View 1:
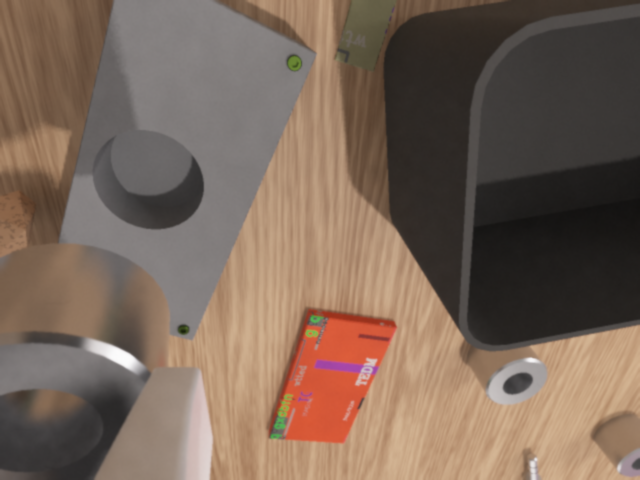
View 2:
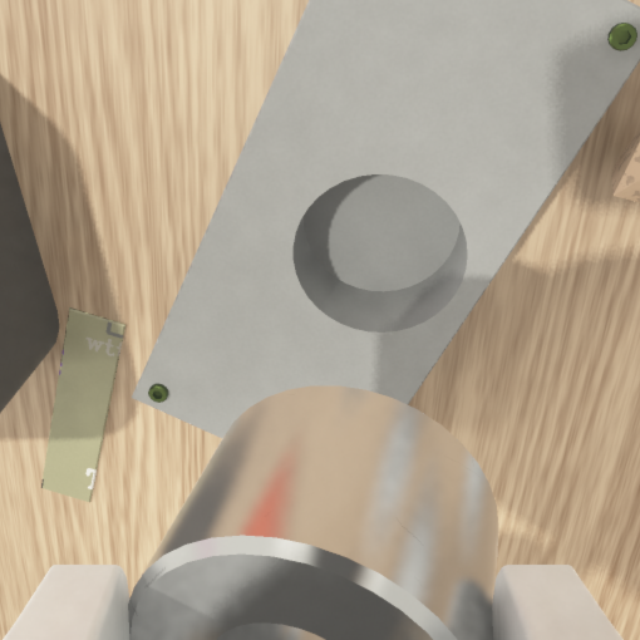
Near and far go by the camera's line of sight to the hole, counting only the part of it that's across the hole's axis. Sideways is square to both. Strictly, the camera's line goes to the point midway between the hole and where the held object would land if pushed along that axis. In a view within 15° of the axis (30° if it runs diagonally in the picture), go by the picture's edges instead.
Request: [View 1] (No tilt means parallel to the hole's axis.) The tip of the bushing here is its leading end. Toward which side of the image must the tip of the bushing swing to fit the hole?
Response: Right

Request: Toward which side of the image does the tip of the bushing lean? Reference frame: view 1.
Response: Left

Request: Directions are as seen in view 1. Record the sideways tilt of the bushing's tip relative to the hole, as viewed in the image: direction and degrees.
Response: Left, 7°

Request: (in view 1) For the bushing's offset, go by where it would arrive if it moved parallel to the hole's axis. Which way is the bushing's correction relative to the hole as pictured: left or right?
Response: Left

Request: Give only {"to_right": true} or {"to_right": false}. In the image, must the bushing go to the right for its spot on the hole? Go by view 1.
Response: {"to_right": false}

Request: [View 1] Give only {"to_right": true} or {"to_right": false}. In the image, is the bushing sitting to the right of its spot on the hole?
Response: {"to_right": true}

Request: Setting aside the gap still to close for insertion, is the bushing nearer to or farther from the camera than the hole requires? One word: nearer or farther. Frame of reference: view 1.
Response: nearer
